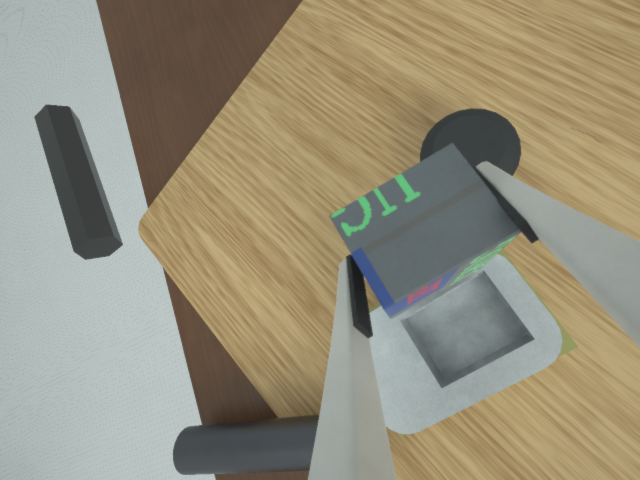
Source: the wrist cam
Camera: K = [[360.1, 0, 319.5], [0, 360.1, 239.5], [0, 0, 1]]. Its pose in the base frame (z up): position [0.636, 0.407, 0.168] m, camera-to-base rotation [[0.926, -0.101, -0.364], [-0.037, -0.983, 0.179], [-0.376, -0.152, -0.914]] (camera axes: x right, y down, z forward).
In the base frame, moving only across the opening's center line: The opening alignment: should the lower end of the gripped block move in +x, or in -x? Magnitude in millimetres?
+x, 11.9 mm
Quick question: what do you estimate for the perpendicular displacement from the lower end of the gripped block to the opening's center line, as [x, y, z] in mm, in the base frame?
[11.9, -20.8, 0.0]
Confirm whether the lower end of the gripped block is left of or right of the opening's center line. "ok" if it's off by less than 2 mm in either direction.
Left
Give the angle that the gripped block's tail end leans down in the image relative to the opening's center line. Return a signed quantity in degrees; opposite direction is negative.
-5
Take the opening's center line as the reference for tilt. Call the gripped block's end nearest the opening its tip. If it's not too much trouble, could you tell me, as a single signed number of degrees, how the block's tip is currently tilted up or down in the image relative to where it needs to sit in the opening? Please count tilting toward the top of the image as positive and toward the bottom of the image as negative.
-5°
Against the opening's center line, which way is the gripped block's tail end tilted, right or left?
Right
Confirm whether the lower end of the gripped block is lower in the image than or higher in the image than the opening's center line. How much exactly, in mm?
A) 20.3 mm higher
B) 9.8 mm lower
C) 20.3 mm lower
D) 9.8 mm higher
A
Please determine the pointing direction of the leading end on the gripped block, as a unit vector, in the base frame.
[-0.17, -0.09, -0.98]
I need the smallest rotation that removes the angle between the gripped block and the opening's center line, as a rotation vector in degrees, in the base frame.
[5, -10, 0]
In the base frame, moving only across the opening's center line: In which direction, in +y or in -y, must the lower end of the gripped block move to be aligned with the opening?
-y
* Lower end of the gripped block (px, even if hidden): [413, 262]
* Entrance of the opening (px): [462, 329]
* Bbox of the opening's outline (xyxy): [399, 270, 535, 388]
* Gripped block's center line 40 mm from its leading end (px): [419, 225]
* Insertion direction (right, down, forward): [0.38, 0.15, 0.91]
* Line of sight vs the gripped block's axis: 11°
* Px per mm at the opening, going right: 3.4
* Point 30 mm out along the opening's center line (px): [461, 338]
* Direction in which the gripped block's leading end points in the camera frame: [0.22, 0.25, 0.94]
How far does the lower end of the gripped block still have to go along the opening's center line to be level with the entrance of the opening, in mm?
Can't tell exactly from nearly end-on: probably 5 to 19 mm. A look from the side would settle it.
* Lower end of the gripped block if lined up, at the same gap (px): [462, 331]
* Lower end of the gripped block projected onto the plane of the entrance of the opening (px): [418, 265]
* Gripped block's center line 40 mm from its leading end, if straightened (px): [387, 244]
